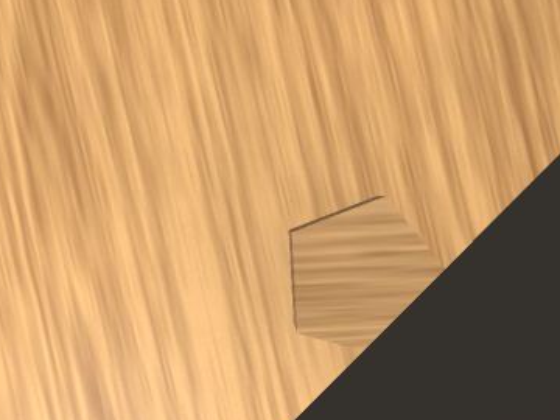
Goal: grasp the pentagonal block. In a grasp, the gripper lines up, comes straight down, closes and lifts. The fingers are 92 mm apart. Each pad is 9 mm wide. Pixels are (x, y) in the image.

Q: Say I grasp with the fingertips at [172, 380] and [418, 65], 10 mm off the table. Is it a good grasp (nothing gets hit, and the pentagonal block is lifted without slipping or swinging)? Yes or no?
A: No
